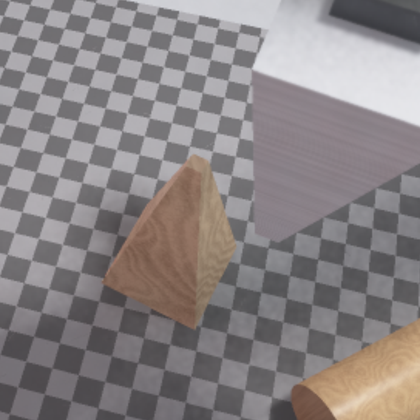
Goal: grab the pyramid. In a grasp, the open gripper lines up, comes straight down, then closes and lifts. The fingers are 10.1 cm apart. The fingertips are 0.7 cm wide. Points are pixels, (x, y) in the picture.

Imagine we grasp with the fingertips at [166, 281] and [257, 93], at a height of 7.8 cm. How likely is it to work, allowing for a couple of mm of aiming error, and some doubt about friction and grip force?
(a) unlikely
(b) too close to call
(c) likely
c
